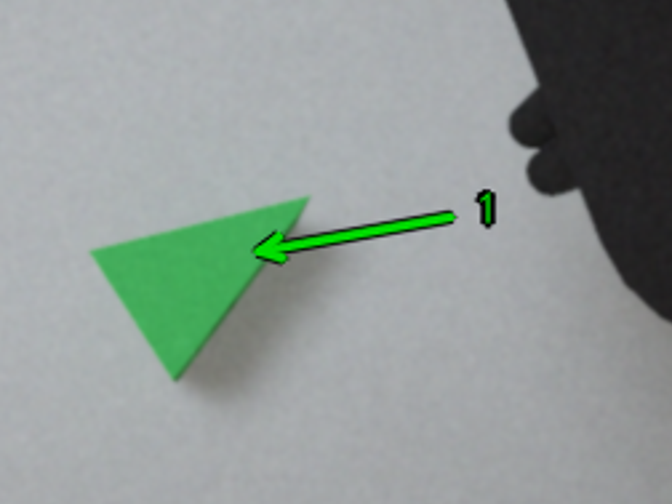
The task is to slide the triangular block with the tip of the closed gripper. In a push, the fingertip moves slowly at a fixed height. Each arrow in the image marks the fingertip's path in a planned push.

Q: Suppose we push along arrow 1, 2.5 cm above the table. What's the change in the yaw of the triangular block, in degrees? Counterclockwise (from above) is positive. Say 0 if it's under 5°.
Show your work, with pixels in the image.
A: The push goes from (450, 217) to (259, 251).
In the image, it goes mostly left.
The center of mass is at (192, 283). Projected to the push's height, it's at (191, 279).
The push's line passes above the center of mass.
Pushing left, above the center of mass, turns it counterclockwise.
Answer: 29
